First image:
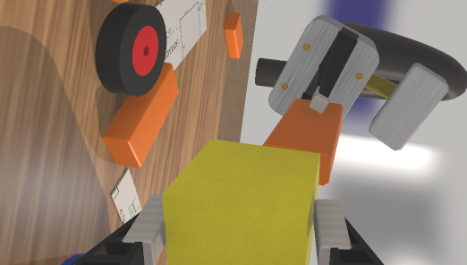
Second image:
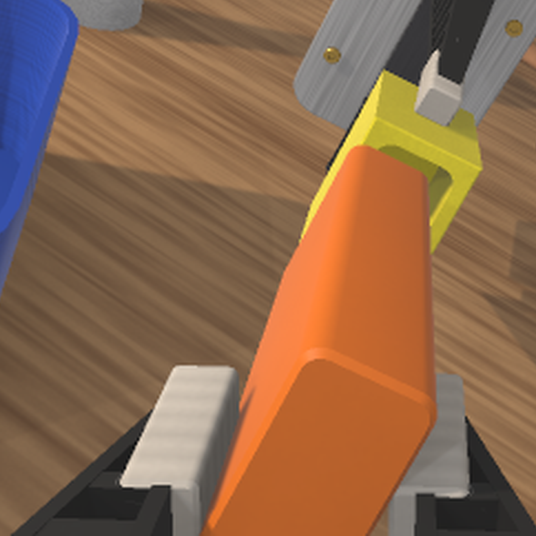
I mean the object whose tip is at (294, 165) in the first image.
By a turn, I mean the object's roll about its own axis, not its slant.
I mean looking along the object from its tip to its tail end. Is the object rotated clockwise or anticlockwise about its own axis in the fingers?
Anticlockwise
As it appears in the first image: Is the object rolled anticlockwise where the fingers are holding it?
Yes
